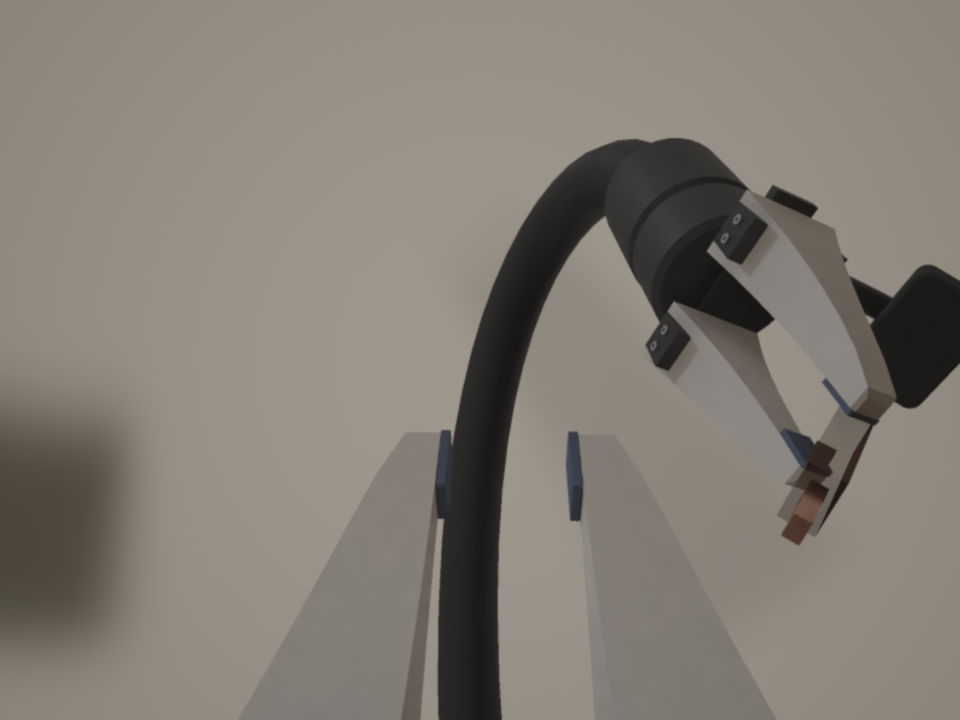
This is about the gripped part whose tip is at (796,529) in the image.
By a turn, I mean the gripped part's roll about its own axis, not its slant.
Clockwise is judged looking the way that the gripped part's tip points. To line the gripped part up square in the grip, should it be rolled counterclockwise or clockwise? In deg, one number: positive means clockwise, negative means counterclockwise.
-9
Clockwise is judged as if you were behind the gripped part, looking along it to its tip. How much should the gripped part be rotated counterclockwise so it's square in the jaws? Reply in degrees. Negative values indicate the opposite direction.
9
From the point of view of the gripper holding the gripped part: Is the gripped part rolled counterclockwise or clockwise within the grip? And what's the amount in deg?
clockwise, 9°
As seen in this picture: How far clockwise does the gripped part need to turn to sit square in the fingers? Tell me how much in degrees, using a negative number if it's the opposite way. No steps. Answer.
9
